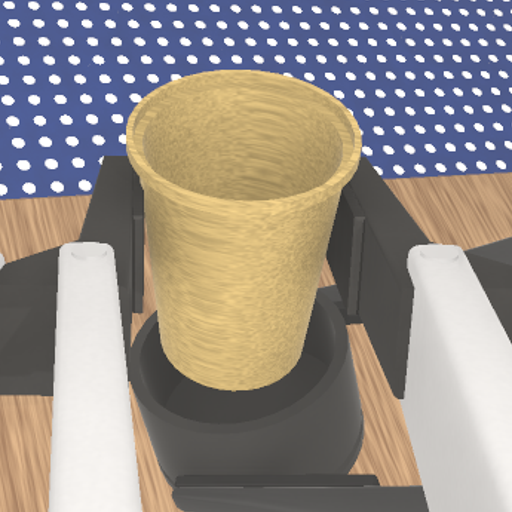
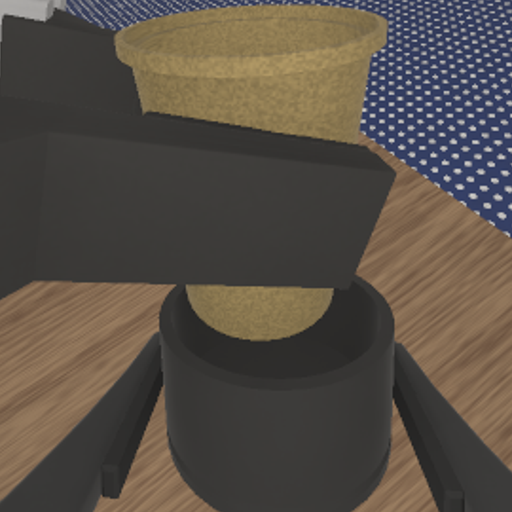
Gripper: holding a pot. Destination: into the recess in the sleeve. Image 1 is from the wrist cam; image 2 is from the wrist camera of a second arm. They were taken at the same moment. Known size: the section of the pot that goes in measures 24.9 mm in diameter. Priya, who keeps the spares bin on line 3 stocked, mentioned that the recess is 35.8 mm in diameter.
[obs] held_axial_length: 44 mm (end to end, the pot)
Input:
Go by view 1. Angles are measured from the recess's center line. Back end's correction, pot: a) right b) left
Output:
b
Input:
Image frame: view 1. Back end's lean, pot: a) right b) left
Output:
a
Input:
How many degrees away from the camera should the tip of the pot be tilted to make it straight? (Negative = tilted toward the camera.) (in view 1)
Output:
-5°
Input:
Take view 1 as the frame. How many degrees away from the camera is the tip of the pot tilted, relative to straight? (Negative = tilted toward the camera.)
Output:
5°
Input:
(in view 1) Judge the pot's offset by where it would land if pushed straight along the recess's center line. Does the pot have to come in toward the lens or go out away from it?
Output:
out
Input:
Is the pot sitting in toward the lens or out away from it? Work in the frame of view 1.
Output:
in
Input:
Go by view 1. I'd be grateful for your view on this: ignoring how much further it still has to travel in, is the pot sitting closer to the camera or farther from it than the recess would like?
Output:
closer
